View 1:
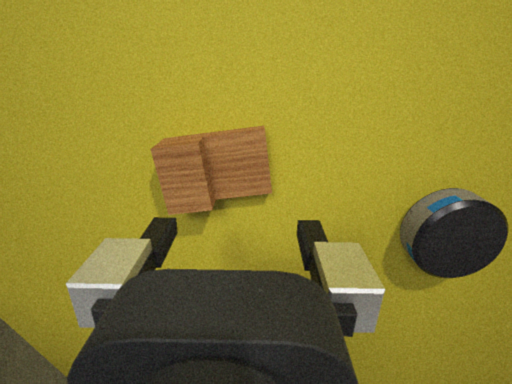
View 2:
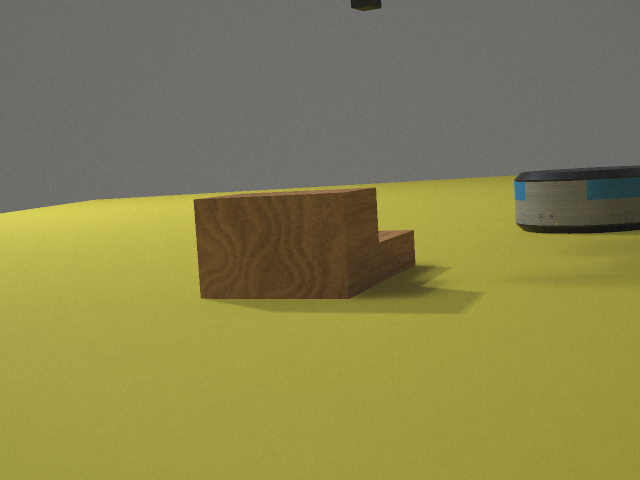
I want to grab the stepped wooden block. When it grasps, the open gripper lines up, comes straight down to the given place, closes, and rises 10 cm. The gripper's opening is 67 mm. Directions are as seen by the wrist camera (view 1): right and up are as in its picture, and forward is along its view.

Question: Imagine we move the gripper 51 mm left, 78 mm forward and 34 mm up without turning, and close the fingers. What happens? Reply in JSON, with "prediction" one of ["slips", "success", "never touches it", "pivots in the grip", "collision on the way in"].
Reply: {"prediction": "success"}
